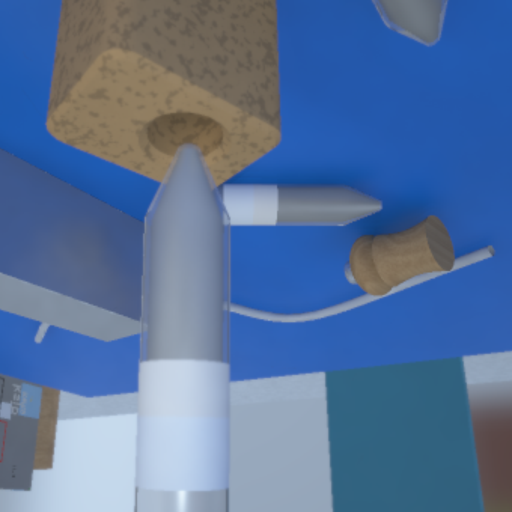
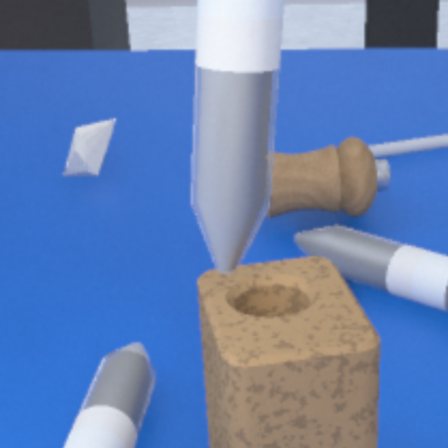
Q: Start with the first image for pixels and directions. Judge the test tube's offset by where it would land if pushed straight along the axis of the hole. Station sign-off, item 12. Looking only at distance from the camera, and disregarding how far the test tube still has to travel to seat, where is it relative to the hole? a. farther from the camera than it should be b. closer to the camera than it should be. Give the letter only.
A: b

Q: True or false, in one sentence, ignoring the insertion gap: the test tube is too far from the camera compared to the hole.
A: False, it is not too far from the camera.

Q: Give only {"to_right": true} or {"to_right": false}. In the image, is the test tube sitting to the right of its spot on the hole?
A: {"to_right": true}

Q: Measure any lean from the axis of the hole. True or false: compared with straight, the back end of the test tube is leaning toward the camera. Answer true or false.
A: false

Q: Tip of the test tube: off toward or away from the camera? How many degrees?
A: Toward, 9°

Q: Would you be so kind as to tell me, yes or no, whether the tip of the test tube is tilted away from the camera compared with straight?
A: No
